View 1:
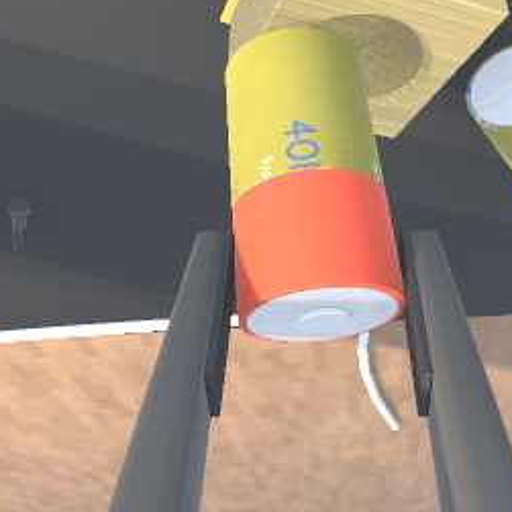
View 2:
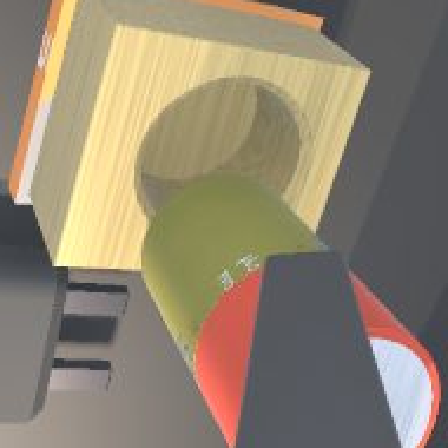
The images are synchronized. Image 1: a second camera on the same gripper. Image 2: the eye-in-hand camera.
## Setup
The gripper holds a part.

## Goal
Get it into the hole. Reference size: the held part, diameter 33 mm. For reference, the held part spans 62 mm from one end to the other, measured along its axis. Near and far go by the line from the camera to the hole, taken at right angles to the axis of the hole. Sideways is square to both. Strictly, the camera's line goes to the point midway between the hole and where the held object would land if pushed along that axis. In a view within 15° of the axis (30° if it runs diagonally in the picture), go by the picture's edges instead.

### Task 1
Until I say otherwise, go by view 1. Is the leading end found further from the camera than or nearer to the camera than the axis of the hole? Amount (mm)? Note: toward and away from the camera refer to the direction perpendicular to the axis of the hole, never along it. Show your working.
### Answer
View 1: leading end at [293, 72], hole at [355, 66]
View 2: leading end at [218, 247], hole at [226, 164]
Let g be the gap along the axis, d the offset away from view 1's camera, and s the offset to the right in view 1
s ≈ -15.5 mm
In view 1 it looks 0.0 mm out along the axis: 0.78 g + 0.62 d + 0.03 s = 0.0
In view 2 it looks -11.9 mm across the axis (right is positive): 0.91 d + 0.42 s = -11.9
Solving: g = 5.3 mm, d = -5.9 mm
Answer: Nearer, 5.9 mm
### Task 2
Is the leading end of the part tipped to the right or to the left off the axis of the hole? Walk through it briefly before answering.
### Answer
Leading end at [293, 72]
50 mm back along its center line: [316, 264]
If it were straight, that would be at [295, 265]
The difference has a component of 20.8 px to the right
At about 4.91 px/mm, that's 20.8 / 4.91 = 4.2 mm
Its back end leans asin(4.2 / 50) = 5° that way, so its leading end points to the left
Answer: Left
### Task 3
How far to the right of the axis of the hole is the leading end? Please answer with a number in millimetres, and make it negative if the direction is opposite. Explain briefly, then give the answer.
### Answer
Leading end at [293, 72], hole at [355, 66]
Gap along the axis ≈ 5.4 mm
Pushed straight in, it lands at [293, 54]
Its miss has a component of 61.5 px to the left
Scale that way ≈ 3.98 px/mm
Offset = 61.5 / 3.98 = 15.5 mm
Answer: -15.5
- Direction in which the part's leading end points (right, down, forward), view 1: [-0.10, -0.82, 0.56]
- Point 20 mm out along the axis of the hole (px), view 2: [262, 210]
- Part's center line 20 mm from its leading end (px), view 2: [252, 293]
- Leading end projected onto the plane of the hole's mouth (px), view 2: [210, 234]
